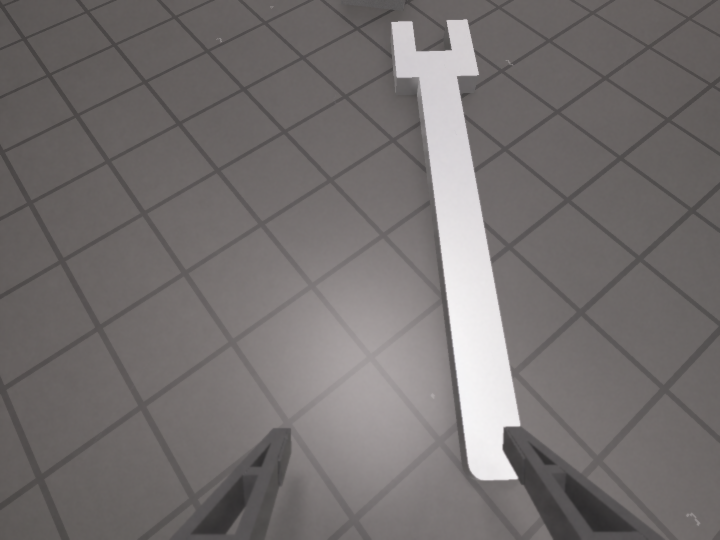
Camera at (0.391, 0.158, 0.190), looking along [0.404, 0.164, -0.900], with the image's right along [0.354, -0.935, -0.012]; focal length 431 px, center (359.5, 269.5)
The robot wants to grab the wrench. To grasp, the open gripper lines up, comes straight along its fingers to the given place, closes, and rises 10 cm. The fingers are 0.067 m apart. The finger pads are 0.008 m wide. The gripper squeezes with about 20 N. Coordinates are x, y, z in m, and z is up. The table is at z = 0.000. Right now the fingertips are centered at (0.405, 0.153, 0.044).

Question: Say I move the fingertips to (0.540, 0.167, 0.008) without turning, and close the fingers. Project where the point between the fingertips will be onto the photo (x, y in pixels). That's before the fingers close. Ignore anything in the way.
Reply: (449, 176)

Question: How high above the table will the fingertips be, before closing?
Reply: 0.008 m

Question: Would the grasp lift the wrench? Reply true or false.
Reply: true
